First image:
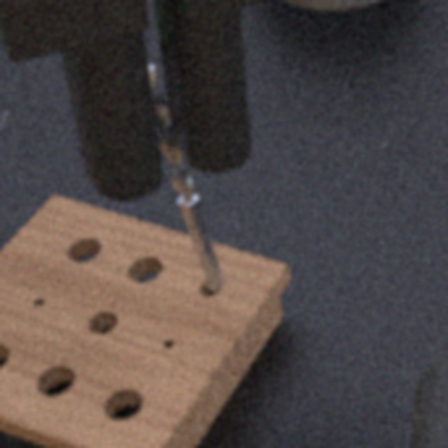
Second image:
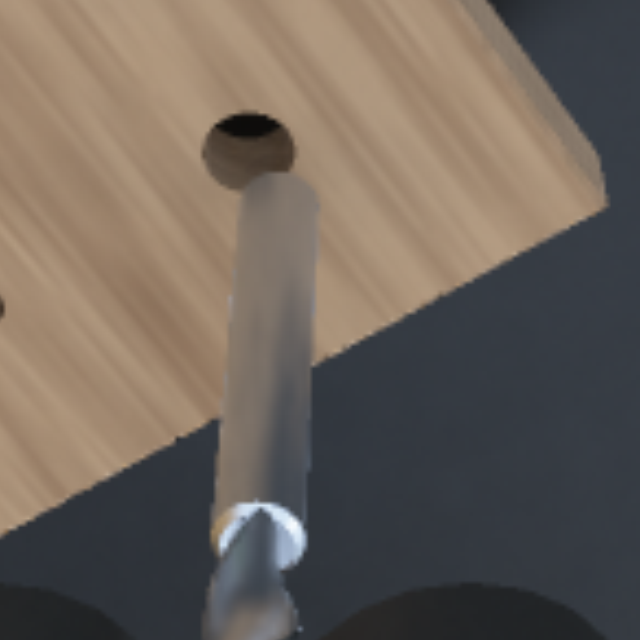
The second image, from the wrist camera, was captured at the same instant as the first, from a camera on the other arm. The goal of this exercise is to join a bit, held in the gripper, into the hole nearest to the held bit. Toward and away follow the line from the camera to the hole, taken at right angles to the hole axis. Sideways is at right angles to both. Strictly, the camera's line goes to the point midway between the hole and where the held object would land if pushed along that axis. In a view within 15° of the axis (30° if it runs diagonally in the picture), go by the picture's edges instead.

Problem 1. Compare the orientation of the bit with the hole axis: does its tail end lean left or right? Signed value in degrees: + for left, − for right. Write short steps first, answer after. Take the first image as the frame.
Leading end at (216, 284)
50 mm back along its center line: (162, 124)
If it were straight, that would be at (173, 120)
The difference has a component of 11.0 px left
At about 5.1 px/mm, that's 11.0 / 5.1 = 2.2 mm
Its tail end leans asin(2.2 / 50) = 3° that way, so its leading end points right
Answer: 3
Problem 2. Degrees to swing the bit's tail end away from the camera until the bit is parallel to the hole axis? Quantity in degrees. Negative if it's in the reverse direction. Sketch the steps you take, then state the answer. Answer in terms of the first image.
Leading end at (216, 284)
50 mm back along its center line: (162, 124)
If it were straight, that would be at (173, 120)
The difference has a component of 1.5 px towards the camera
At about 3.13 px/mm, that's 1.5 / 3.13 = 0.5 mm
Its tail end leans asin(0.5 / 50) = 1° that way, so its leading end points away from the camera
Answer: 1
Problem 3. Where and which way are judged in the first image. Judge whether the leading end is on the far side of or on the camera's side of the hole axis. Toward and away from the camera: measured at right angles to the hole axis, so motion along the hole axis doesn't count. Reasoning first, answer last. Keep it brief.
The first image: leading end at (216, 284), hole at (209, 289)
The second image: leading end at (279, 201), hole at (248, 153)
Let g be the gap along the axis, d the offset away from the first image's camera, and s the offset to the right in the first image
s ≈ 1.9 mm
In the first image it looks 0.6 mm out along the axis: 0.68 g + 0.73 d = 0.6
In the second image it looks 2.5 mm out along the axis: 0.51 g - 0.83 d + 0.22 s = 2.5
Solving: g = 2.2 mm, d = -1.2 mm
Answer: camera's side
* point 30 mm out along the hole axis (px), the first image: (184, 197)
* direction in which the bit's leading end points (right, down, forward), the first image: [0.06, 0.69, 0.72]
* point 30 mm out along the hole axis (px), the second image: (250, 499)
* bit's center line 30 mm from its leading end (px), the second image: (256, 558)
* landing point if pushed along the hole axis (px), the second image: (278, 180)
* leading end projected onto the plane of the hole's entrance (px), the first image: (218, 290)
